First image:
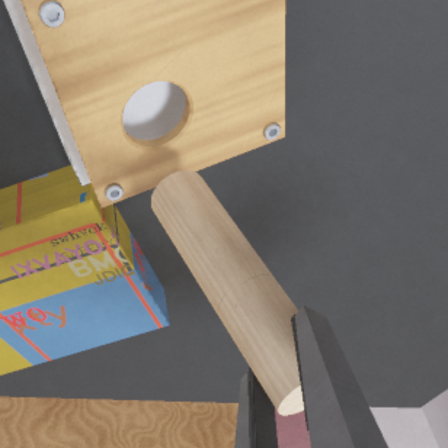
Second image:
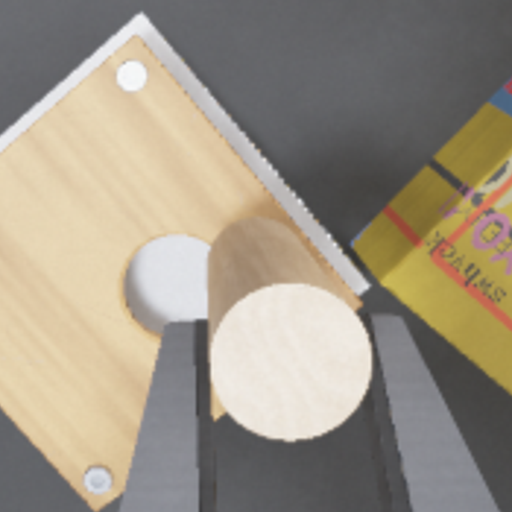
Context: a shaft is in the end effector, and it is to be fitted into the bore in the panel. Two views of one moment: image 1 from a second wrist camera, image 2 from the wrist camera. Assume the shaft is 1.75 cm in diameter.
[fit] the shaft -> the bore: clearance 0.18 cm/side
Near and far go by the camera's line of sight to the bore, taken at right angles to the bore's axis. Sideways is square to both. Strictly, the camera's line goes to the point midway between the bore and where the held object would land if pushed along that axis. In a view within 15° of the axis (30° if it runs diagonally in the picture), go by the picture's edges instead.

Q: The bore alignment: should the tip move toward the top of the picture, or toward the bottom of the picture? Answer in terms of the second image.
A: Down
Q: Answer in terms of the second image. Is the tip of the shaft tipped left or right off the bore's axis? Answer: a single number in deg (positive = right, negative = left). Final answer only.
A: 0
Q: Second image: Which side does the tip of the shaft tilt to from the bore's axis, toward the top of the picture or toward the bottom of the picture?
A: Down
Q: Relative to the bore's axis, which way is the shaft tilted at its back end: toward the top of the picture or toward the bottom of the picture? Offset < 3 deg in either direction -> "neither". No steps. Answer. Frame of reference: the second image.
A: Up
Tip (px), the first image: (177, 194)
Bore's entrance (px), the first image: (157, 116)
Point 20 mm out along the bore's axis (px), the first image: (182, 156)
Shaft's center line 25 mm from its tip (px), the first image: (215, 251)
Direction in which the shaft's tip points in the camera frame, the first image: [-0.44, -0.74, 0.51]
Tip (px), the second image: (256, 266)
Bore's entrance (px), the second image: (177, 290)
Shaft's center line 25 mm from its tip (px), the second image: (264, 289)
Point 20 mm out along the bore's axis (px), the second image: (175, 316)
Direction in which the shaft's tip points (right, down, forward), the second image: [0.08, -0.15, 0.99]
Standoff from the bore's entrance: 16.4 mm
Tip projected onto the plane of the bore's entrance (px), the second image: (251, 248)
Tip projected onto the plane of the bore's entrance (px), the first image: (159, 162)
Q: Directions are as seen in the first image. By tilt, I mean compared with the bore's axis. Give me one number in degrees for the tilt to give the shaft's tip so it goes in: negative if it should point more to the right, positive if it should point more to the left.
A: -3°
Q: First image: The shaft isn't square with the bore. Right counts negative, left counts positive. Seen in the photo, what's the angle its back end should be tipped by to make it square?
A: 3°
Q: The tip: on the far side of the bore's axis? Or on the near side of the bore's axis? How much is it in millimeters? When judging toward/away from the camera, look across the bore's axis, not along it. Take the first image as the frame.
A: 14.7 mm to the far side
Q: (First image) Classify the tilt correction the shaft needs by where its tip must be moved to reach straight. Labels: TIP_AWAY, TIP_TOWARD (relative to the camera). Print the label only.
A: TIP_AWAY
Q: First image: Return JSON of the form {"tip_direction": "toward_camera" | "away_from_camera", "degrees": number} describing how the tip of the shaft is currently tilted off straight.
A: {"tip_direction": "toward_camera", "degrees": 3}
